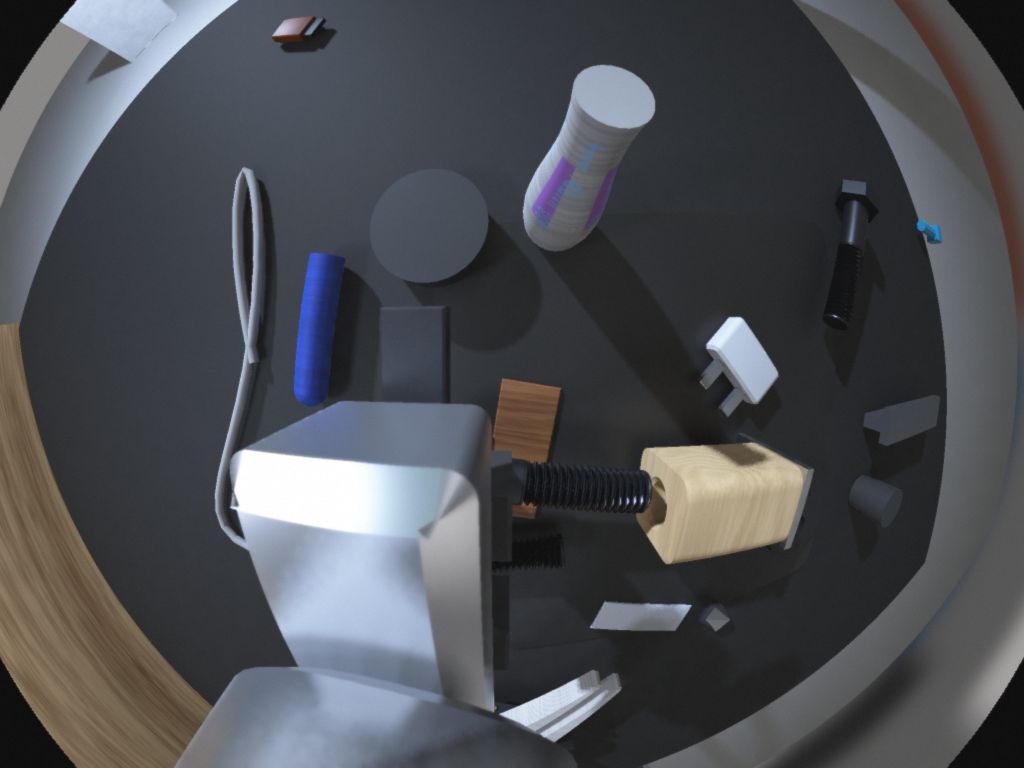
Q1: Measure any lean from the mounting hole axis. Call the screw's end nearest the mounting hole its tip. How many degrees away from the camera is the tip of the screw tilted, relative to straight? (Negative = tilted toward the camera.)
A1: 4°

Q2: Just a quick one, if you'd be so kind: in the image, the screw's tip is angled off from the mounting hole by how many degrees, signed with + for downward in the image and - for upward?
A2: +6°

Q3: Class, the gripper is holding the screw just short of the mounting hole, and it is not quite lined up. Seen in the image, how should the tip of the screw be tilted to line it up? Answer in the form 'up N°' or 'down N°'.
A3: up 6°

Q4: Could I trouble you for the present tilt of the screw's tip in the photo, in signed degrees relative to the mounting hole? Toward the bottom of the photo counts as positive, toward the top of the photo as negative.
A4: +6°

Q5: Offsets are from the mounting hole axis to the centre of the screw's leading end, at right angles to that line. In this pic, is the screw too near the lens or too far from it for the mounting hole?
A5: Too near

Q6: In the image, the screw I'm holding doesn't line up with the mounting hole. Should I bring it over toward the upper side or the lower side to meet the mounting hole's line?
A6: lower

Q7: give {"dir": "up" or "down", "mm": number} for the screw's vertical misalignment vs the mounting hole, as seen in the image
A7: {"dir": "up", "mm": 5.6}

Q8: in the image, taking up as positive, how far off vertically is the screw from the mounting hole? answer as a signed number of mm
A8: +5.6 mm
